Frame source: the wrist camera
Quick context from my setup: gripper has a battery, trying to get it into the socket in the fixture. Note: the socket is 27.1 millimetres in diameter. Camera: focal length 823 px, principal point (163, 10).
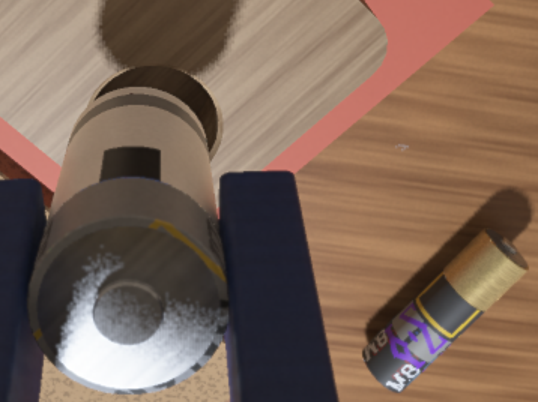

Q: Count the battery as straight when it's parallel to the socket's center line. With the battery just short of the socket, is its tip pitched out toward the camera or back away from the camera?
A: Back away from the camera

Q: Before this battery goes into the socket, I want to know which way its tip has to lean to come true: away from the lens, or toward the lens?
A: Toward the lens

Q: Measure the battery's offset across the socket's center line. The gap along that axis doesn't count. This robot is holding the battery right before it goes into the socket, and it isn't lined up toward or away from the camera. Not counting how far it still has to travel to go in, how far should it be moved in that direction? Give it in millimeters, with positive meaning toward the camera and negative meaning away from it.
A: -3.8 mm

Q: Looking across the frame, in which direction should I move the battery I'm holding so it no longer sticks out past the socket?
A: To the right.

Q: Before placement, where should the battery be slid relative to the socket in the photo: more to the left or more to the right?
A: It should be slid more to the right.

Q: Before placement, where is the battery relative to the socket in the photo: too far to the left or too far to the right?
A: It's too far to the left.
